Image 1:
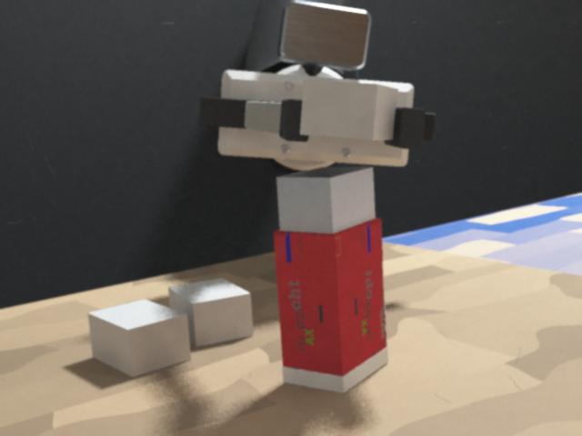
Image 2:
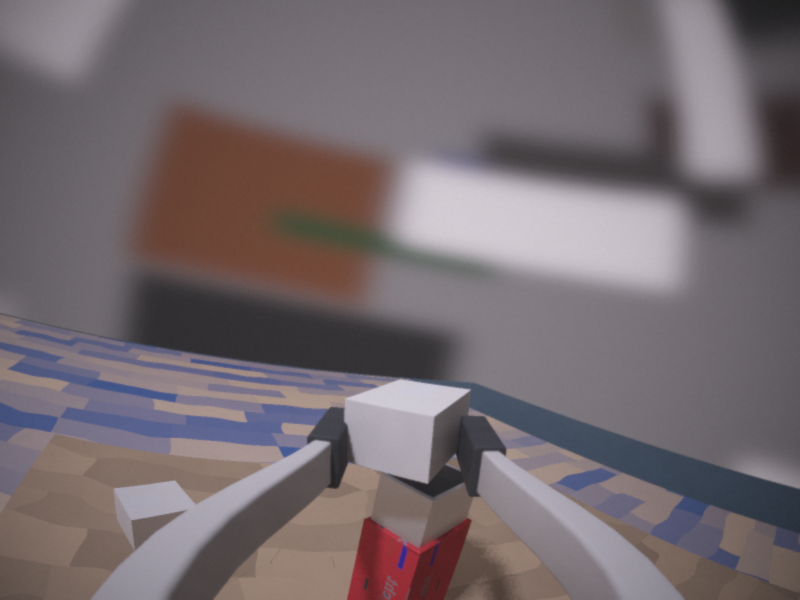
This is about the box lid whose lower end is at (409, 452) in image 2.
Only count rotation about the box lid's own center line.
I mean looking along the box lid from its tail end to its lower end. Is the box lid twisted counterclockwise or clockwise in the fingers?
clockwise
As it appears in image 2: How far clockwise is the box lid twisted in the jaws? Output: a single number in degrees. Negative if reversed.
24
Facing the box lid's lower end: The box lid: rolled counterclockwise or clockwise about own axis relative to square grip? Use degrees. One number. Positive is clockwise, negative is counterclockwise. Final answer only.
-24
